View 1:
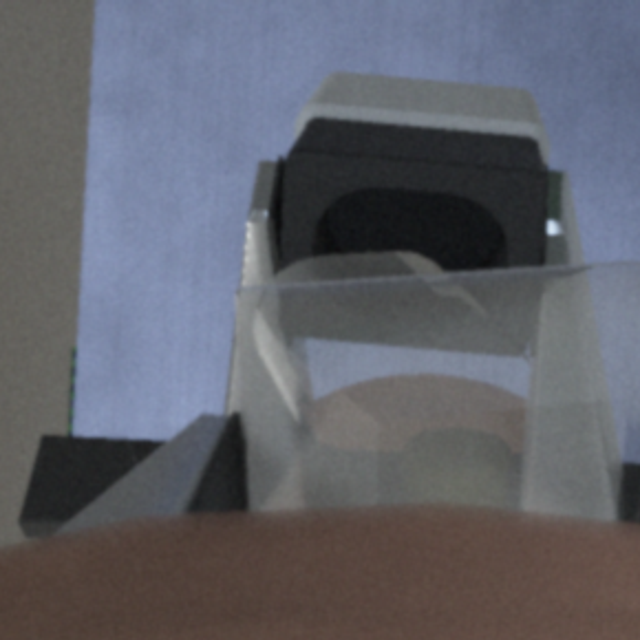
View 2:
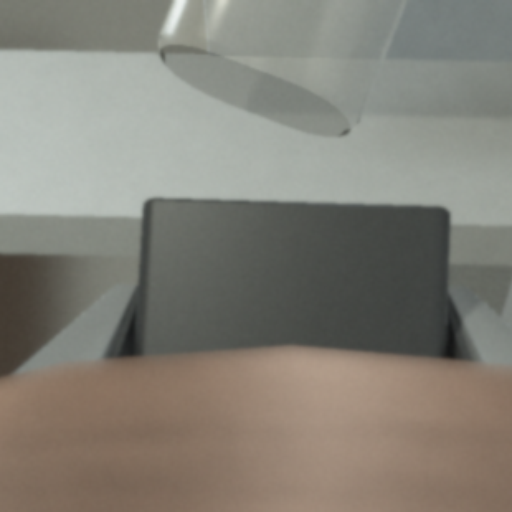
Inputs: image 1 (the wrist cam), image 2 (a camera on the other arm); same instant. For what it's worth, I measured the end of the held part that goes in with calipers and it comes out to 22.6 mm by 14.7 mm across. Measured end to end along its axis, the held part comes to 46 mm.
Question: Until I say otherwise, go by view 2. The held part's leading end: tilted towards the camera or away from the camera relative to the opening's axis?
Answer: away
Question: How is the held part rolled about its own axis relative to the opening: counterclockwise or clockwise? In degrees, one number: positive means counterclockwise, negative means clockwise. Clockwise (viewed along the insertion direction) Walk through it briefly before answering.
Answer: Across its leading end, its midline runs from (161, 57) to (349, 129)
Matched to the opening, that would run from (162, 59) to (349, 126)
So it's rolled about 4° counterclockwise
=> 4
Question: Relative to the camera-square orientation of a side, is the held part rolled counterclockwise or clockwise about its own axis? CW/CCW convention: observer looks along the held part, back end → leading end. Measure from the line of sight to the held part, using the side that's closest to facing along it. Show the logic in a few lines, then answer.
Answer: Across its leading end, its midline runs from (161, 57) to (349, 129)
Square to the camera, that would run from (160, 51) to (347, 133)
So it's rolled about 9° clockwise
=> clockwise
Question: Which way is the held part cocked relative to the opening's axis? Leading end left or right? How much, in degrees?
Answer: 18° left
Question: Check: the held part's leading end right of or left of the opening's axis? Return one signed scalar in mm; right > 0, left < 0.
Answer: -5.5
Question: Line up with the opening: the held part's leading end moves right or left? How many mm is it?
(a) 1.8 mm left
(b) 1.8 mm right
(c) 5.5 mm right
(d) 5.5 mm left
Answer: c
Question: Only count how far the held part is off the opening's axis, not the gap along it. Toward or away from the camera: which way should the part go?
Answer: Away from the camera
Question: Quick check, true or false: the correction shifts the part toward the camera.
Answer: False
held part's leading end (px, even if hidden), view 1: (355, 317)
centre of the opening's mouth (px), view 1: (409, 256)
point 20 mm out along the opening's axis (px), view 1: (403, 306)
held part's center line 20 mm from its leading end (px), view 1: (407, 383)
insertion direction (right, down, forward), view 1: [0.04, -0.44, 0.90]
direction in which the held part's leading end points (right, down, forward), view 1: [-0.28, -0.45, 0.85]
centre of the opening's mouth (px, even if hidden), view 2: (300, 228)
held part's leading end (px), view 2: (255, 93)
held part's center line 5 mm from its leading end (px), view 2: (272, 49)
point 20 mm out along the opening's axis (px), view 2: (309, 46)
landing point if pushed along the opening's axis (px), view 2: (248, 218)
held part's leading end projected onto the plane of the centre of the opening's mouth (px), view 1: (363, 284)
